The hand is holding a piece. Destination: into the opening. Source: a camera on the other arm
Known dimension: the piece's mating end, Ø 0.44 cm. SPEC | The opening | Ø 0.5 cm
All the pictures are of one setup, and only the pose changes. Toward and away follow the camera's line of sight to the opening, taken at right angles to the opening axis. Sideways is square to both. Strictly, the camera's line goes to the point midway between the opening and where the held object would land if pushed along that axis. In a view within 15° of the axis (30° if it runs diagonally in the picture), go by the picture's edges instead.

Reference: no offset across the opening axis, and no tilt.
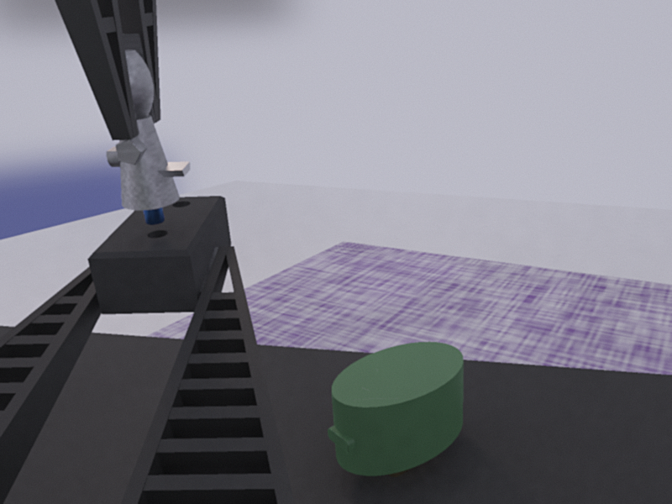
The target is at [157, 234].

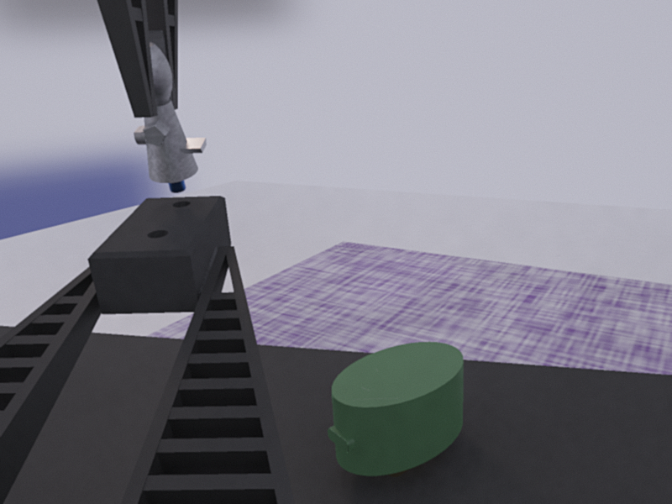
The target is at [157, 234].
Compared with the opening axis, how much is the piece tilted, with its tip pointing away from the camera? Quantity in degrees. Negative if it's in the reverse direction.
9
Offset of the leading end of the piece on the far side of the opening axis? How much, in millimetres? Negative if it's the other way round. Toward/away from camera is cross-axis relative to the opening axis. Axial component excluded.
22
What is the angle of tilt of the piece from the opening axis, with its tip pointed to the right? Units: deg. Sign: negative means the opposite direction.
4
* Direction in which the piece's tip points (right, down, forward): [0.05, 0.82, 0.57]
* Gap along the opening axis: 4 mm

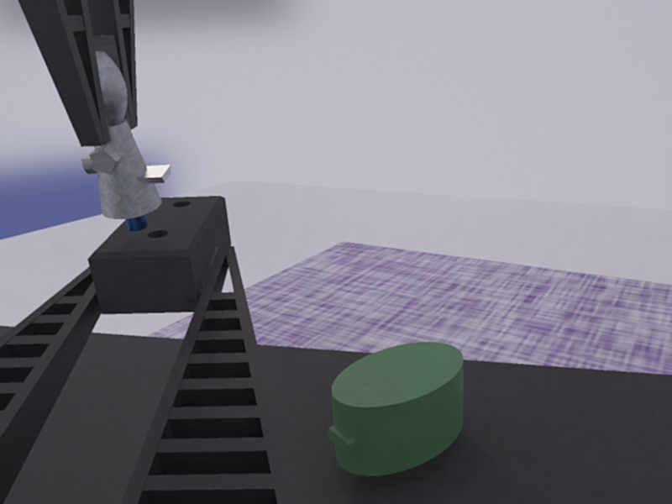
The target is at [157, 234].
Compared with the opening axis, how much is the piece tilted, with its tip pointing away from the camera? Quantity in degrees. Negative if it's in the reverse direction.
4
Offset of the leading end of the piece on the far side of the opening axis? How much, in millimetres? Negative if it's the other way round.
-3
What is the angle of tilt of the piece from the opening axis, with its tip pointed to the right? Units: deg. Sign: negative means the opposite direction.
3
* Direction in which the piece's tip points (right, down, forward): [0.06, 0.86, 0.50]
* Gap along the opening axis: 4 mm

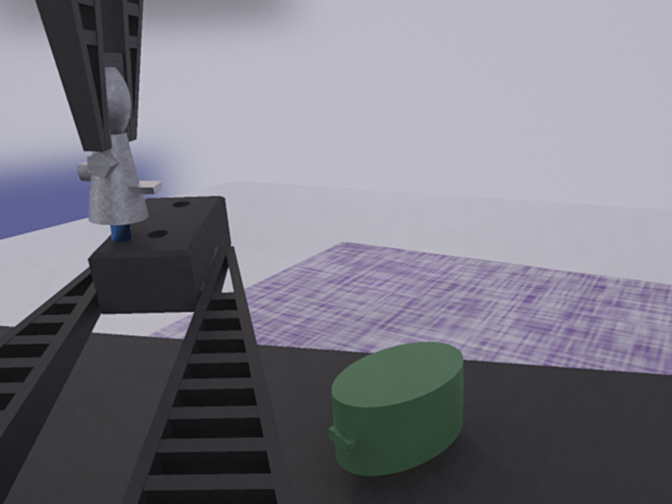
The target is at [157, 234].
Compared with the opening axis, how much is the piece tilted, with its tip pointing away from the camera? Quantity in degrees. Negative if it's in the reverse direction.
-5
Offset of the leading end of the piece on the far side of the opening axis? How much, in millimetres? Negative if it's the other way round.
0
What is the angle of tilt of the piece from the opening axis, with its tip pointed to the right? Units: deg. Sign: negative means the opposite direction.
-6
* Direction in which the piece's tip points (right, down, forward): [-0.02, 0.95, 0.32]
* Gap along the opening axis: 0 mm

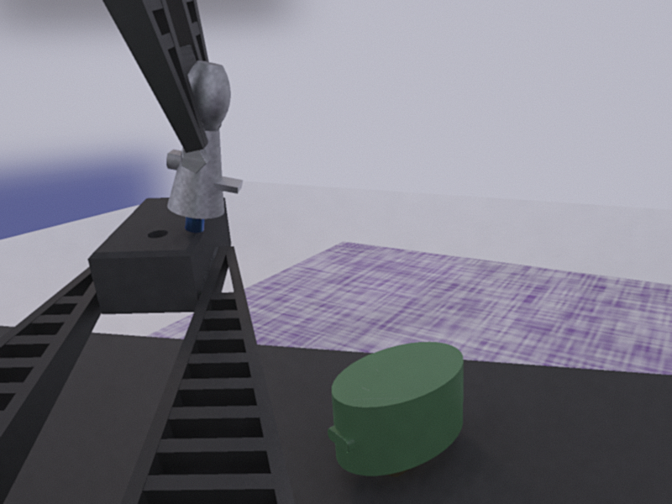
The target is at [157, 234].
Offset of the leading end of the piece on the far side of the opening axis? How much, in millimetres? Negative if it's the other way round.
-3
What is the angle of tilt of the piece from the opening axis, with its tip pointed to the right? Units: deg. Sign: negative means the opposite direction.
-13
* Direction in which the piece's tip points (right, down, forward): [-0.19, 0.91, 0.37]
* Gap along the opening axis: 1 mm

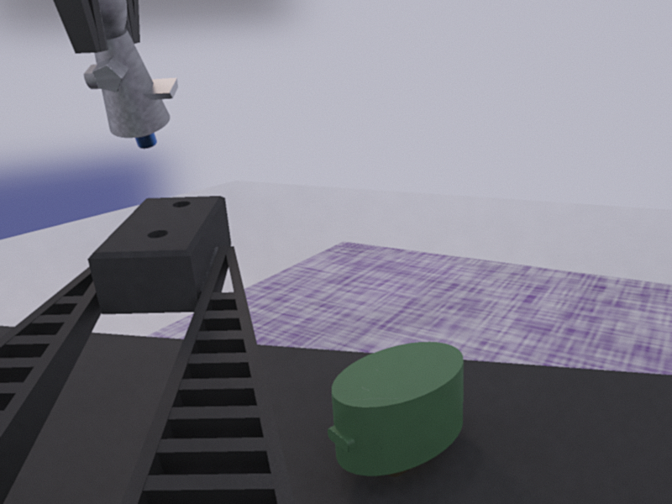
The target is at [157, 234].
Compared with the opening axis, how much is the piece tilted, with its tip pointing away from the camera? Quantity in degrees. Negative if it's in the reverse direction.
16
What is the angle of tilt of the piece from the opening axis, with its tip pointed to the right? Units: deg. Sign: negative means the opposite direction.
7
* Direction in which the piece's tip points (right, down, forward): [0.07, 0.74, 0.67]
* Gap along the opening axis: 22 mm

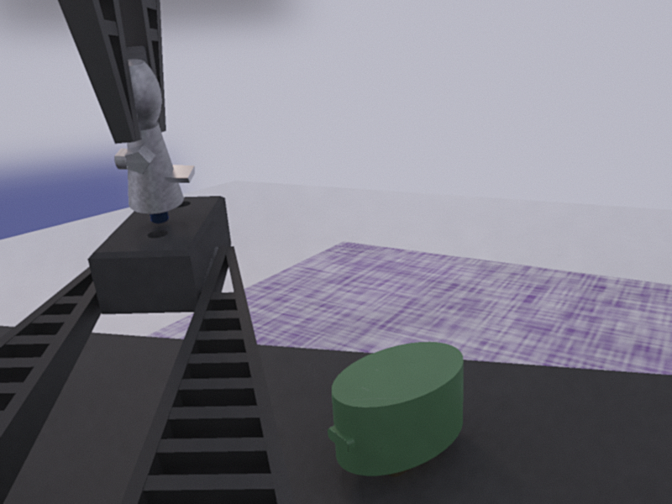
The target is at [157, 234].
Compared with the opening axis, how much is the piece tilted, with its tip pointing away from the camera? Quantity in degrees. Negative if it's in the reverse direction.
9
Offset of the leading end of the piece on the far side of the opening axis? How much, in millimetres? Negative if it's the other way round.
6
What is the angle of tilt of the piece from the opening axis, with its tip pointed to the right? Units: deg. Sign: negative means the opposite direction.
0
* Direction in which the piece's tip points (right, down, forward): [-0.02, 0.83, 0.55]
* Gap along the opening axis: 1 mm

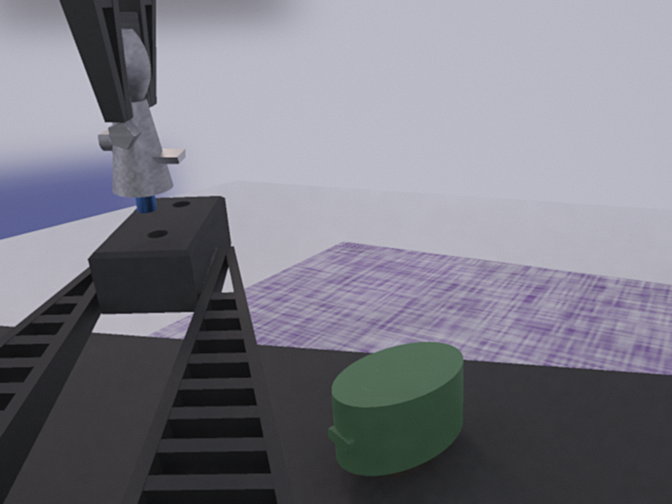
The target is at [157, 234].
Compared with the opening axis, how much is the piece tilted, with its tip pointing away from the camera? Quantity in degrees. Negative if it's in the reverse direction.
1
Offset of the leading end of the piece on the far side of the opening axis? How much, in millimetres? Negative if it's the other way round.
-4
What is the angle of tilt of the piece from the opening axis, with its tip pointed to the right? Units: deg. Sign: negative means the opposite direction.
-2
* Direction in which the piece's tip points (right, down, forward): [0.00, 0.90, 0.43]
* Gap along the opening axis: 8 mm
